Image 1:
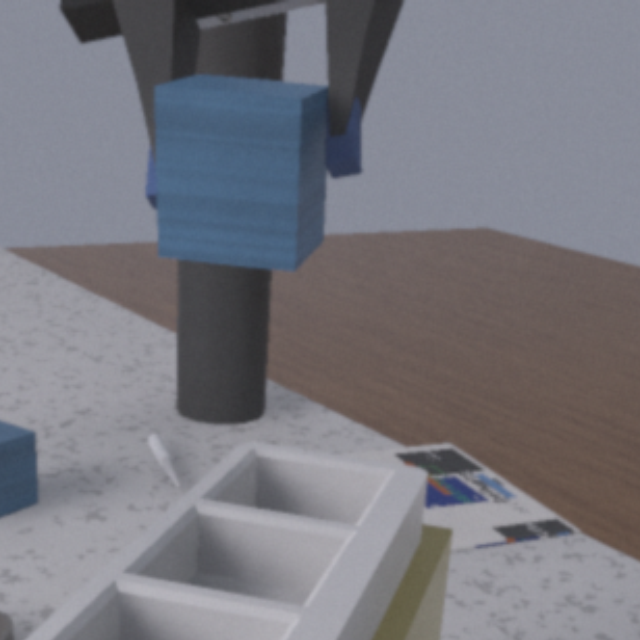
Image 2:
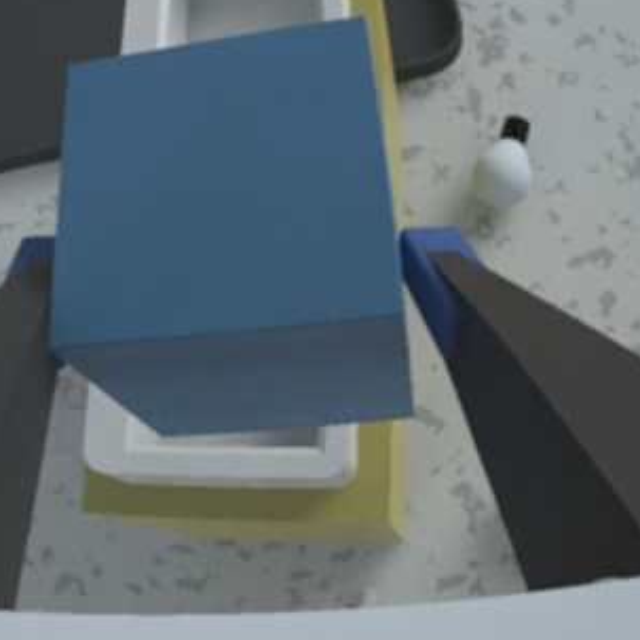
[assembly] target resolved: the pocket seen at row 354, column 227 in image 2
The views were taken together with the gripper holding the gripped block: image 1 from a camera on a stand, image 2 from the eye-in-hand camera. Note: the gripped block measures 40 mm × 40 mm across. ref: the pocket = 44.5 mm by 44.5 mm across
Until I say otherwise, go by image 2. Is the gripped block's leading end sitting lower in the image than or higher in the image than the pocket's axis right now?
lower
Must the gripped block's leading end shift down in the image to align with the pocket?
no
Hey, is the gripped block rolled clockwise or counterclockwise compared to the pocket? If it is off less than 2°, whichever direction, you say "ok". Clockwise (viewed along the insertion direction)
counterclockwise
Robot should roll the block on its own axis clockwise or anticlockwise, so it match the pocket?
clockwise
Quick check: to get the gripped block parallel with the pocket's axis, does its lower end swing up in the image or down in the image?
up
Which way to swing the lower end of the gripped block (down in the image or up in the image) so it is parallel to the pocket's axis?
up
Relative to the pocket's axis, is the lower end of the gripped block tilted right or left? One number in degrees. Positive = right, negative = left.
0
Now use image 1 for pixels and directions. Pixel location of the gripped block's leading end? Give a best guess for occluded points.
(244, 249)
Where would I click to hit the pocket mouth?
(302, 483)
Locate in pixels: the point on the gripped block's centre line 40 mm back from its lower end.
(246, 108)
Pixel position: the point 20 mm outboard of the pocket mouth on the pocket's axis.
(306, 422)
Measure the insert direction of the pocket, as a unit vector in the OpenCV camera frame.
[-0.08, 0.92, 0.39]
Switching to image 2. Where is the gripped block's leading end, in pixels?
(281, 309)
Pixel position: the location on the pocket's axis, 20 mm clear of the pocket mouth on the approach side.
(207, 332)
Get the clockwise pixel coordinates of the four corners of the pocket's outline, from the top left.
(146, 270), (320, 263), (316, 446), (133, 443)
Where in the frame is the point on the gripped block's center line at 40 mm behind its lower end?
(226, 195)
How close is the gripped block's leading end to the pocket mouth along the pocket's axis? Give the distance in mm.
67.7 mm
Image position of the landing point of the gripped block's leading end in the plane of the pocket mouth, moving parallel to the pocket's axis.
(330, 394)
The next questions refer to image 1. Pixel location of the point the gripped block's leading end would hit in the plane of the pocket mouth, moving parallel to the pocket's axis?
(237, 460)
